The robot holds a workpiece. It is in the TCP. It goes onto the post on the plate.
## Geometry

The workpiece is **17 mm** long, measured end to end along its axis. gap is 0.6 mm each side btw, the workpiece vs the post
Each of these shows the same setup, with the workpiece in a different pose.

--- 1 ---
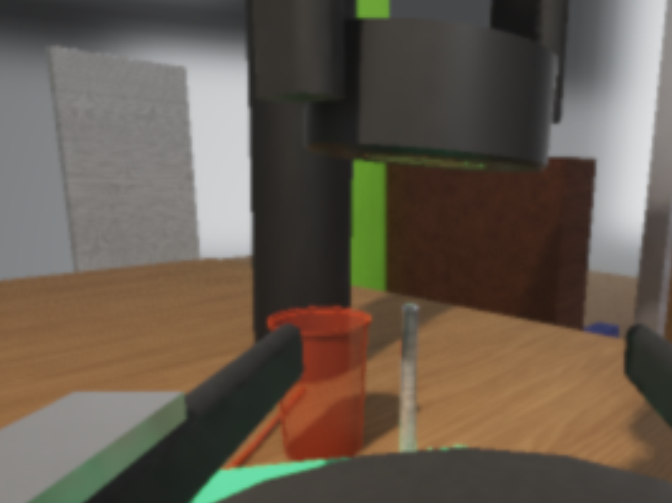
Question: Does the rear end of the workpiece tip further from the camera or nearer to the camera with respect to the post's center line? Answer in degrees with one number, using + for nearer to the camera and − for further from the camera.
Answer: -3

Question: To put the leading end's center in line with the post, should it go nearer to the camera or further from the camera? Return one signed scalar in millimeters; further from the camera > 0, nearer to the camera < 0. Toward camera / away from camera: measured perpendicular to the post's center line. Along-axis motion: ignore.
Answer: 10
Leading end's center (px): [427, 162]
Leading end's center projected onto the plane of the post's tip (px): [424, 317]
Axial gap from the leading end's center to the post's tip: 26 mm

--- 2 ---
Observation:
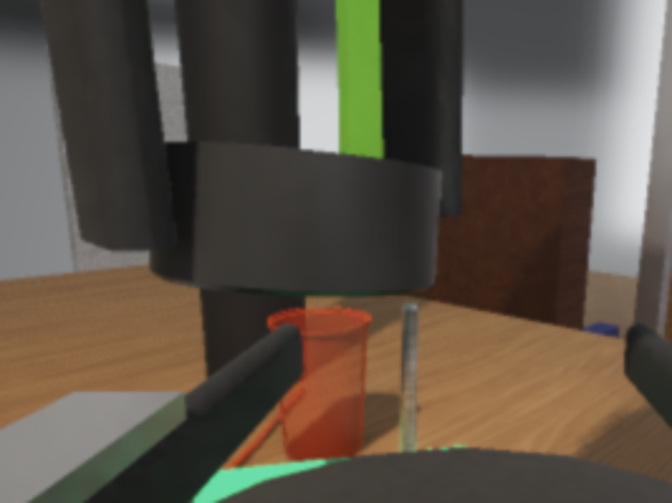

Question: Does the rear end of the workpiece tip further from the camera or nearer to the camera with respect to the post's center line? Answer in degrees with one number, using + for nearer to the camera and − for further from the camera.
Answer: -4

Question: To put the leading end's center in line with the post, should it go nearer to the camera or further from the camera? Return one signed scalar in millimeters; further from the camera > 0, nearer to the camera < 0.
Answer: 23
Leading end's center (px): [300, 278]
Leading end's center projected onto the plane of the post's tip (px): [302, 338]
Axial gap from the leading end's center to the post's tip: 9 mm

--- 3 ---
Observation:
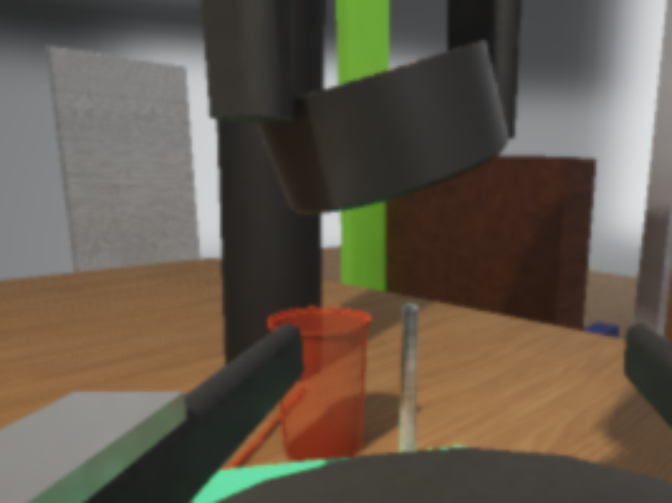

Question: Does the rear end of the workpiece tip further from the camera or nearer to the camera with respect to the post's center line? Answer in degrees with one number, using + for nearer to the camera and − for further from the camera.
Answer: 9

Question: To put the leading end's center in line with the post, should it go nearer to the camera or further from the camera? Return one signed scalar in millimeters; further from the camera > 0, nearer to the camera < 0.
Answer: 4
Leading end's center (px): [400, 174]
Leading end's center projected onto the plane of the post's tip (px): [400, 309]
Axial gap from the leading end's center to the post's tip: 24 mm

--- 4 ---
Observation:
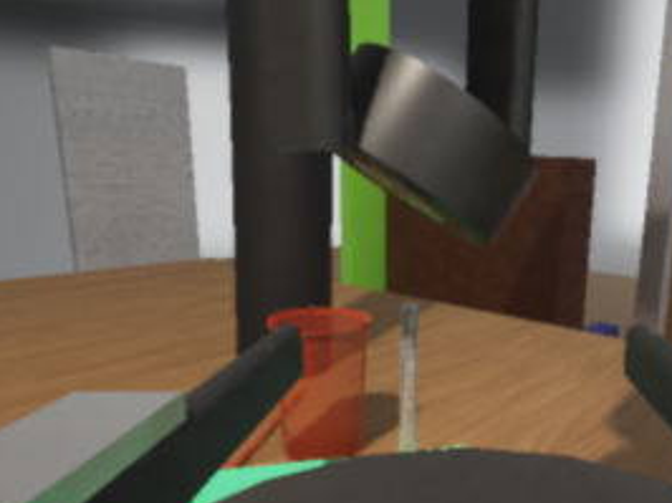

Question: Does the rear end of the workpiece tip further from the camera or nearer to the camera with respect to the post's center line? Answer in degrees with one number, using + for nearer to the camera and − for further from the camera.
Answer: -9

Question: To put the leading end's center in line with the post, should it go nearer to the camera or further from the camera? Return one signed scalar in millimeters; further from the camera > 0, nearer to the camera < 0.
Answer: -2
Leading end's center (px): [399, 192]
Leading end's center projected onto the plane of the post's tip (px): [399, 302]
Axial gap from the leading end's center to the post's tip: 21 mm

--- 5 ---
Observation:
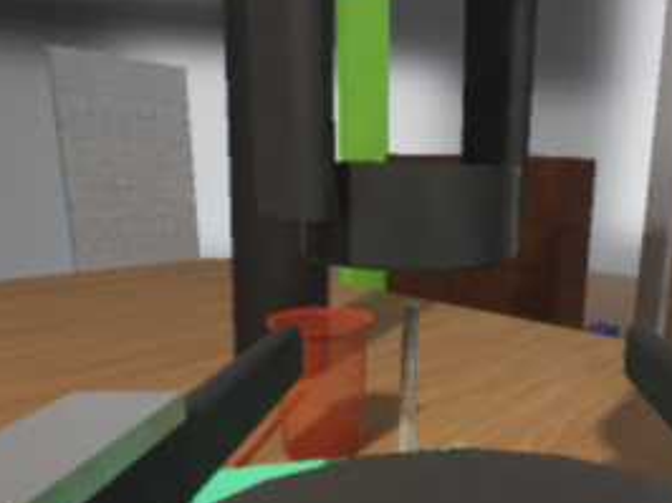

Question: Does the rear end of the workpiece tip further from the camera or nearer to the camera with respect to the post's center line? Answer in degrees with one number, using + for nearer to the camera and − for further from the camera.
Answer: 0

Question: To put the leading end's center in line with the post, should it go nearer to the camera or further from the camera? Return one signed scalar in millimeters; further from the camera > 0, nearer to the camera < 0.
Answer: 0
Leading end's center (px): [410, 254]
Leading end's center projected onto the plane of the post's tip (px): [409, 304]
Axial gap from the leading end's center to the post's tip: 10 mm

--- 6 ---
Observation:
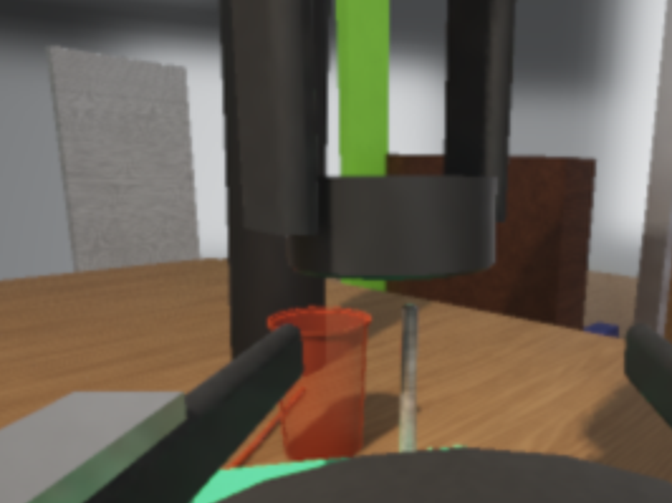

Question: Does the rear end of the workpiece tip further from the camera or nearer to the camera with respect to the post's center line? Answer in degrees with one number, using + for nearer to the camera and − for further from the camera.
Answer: -2

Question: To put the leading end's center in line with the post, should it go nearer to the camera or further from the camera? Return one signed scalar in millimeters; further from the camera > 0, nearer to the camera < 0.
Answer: -4
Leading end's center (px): [393, 265]
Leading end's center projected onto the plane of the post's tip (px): [393, 299]
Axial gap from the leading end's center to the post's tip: 7 mm

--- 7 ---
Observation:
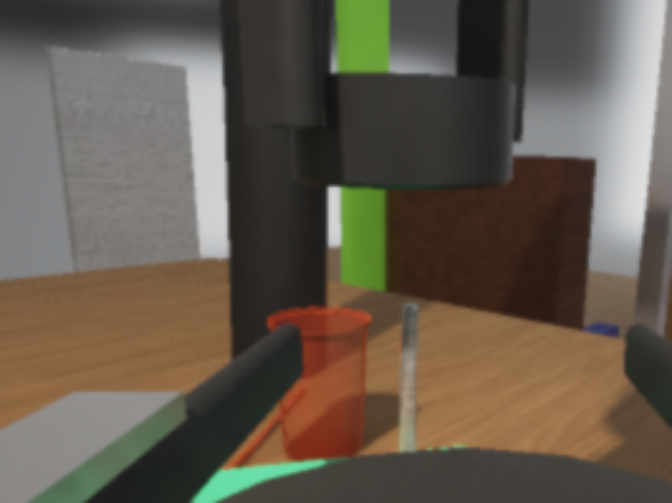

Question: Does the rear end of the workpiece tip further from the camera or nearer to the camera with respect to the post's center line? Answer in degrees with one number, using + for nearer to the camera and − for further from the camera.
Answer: 3

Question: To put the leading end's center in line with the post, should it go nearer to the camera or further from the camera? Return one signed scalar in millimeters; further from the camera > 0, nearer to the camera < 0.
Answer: -1
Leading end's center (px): [404, 180]
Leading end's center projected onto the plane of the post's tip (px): [403, 302]
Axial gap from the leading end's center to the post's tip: 23 mm

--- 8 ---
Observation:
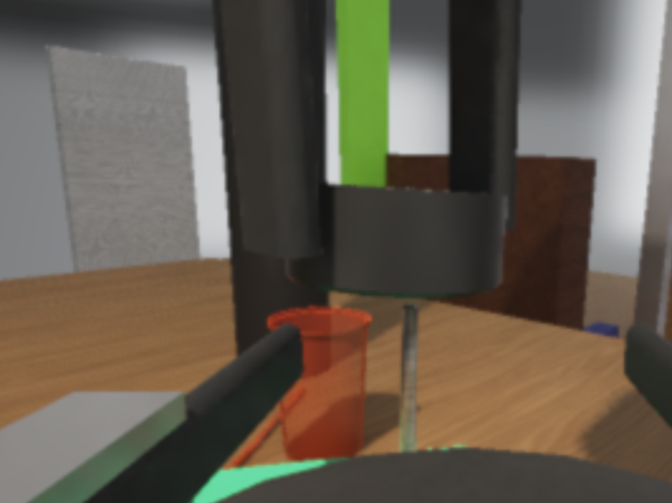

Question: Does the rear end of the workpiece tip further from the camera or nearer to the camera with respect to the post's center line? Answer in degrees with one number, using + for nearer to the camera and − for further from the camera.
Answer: -2

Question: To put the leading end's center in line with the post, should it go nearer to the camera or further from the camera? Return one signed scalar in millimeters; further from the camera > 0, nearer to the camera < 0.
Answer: 1
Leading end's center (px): [395, 279]
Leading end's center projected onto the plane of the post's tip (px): [395, 305]
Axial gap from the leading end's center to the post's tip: 5 mm
